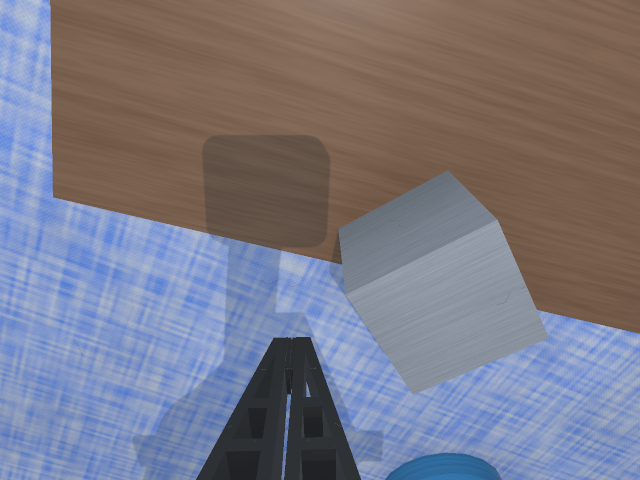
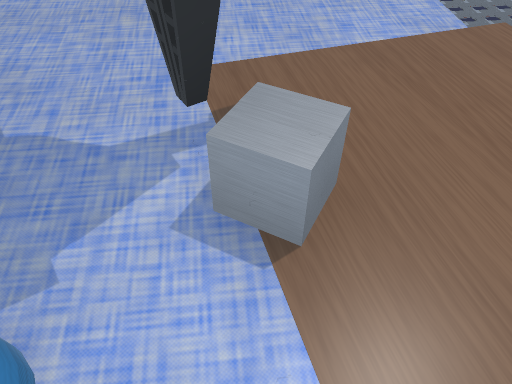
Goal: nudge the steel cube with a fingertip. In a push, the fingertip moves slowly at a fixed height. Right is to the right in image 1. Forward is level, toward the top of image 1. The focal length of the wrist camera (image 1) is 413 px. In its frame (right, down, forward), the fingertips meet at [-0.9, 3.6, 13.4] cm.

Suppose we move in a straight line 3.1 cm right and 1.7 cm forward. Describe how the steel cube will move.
It slides, and turns clockwise by about 15° (seen from above).
